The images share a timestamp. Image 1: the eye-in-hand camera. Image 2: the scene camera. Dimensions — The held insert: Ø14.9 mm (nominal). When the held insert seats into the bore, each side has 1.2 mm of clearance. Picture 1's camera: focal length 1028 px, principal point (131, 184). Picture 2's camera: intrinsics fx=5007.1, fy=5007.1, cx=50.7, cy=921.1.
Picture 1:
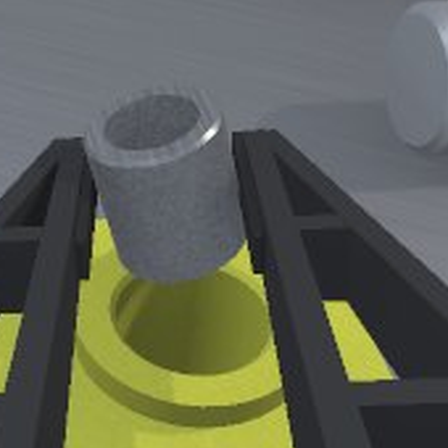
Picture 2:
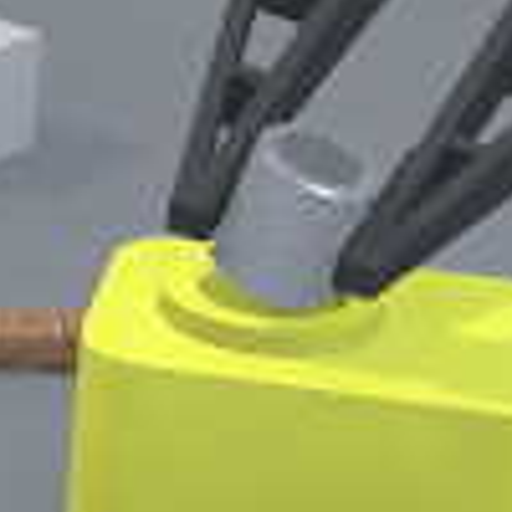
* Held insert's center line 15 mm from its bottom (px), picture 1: (152, 127)
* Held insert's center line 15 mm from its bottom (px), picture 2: (318, 163)
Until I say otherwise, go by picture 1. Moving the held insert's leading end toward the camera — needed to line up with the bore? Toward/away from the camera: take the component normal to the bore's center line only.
Yes
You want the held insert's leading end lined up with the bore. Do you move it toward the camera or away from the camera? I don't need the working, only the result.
Toward
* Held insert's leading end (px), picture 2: (270, 271)
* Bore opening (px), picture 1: (193, 312)
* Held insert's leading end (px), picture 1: (181, 238)
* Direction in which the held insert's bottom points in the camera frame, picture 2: [-0.34, 0.74, 0.58]
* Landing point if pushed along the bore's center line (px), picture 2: (266, 309)
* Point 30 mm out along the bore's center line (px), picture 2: (297, 41)
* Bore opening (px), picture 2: (272, 287)
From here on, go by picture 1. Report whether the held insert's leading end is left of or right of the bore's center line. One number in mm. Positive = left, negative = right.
2.5
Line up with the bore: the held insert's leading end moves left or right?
Right
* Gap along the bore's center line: 4.7 mm
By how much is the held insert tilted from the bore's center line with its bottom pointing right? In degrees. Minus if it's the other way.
18
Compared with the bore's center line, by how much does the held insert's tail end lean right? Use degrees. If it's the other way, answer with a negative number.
-18
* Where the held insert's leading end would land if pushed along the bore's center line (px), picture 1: (177, 269)
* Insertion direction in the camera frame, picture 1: [-0.08, 0.79, 0.61]
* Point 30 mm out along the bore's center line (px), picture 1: (231, 78)
